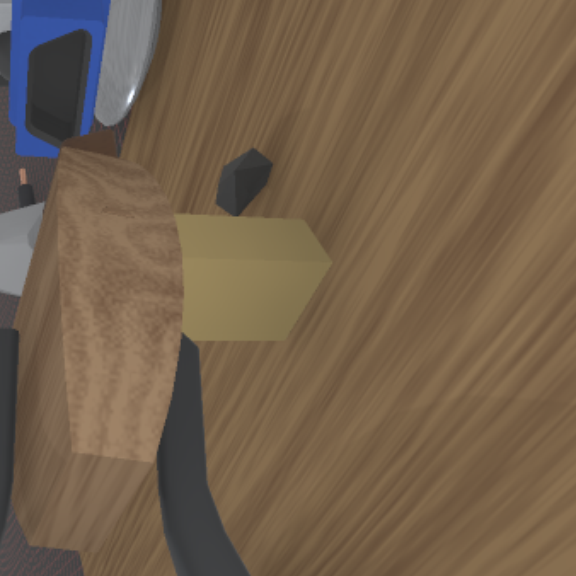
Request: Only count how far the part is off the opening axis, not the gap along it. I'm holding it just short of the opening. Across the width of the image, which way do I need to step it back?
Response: To the left.
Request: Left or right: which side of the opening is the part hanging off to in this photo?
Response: right
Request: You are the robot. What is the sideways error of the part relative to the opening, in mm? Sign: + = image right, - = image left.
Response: +2.7 mm
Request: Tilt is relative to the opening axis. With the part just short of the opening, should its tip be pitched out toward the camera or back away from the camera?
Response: Out toward the camera
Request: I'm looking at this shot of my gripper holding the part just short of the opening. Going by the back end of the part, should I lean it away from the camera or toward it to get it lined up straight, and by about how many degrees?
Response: Away from the camera, 7°
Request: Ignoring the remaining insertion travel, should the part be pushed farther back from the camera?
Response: No.
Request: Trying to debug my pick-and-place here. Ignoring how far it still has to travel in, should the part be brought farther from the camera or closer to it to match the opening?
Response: Closer
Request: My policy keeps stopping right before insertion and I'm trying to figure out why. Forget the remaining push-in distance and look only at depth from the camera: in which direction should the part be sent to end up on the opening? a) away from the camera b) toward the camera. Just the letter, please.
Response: b
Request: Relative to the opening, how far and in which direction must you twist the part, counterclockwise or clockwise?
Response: Twist it 9° counterclockwise.
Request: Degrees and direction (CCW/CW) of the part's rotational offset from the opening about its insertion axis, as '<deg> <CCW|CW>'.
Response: 9 CW
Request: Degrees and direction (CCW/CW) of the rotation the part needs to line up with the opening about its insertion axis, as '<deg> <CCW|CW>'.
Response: 9 CCW
